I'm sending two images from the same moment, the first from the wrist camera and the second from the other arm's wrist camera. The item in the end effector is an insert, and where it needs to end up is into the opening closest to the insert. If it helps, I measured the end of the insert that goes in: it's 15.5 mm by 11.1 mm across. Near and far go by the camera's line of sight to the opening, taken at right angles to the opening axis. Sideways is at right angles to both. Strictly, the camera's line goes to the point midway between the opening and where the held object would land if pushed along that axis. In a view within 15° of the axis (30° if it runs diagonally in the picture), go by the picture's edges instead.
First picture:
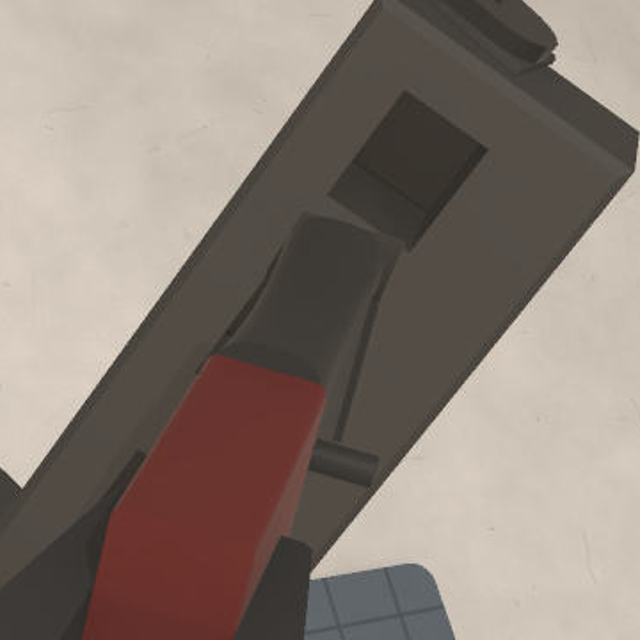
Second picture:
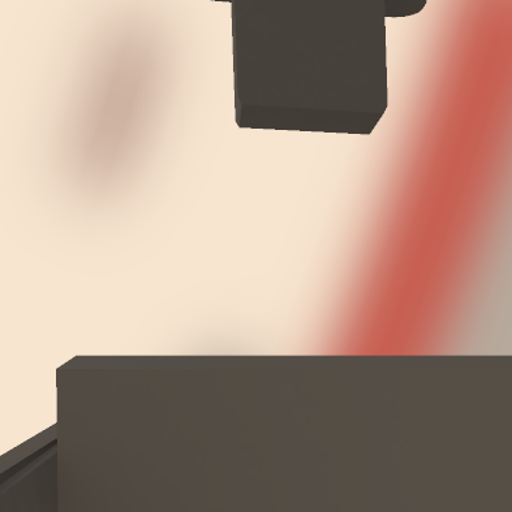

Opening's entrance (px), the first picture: (407, 172)
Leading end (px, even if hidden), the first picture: (338, 289)
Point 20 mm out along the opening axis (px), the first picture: (376, 235)
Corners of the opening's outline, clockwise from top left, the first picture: (404, 89), (488, 149), (409, 252), (326, 194)
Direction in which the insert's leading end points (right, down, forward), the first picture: [0.07, -0.28, 0.96]
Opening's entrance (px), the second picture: (270, 356)
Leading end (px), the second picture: (310, 120)
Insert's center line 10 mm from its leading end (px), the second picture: (307, 30)
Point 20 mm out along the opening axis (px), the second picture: (268, 178)
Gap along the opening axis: 26.5 mm
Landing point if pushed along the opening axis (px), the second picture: (311, 356)
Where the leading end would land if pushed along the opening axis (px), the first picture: (383, 200)
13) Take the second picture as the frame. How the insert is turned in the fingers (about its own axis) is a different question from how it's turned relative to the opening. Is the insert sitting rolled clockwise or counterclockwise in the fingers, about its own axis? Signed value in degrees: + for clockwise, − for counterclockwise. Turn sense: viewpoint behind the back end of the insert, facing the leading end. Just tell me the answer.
-1
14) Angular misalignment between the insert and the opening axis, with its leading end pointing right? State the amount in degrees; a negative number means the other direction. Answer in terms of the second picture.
2
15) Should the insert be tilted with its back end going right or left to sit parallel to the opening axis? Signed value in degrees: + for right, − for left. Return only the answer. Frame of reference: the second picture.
2
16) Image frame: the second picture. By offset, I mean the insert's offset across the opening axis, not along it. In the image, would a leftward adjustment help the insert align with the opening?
Yes
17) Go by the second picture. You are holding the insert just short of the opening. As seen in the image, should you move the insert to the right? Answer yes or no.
No
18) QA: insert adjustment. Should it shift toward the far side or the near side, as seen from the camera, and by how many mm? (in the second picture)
Far side, 1.6 mm
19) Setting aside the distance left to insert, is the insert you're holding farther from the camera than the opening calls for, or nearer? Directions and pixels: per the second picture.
Nearer
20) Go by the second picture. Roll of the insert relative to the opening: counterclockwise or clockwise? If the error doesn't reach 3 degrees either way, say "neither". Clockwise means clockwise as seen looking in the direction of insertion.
Counterclockwise
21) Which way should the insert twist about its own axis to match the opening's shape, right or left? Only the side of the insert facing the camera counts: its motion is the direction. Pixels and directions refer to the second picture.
Left
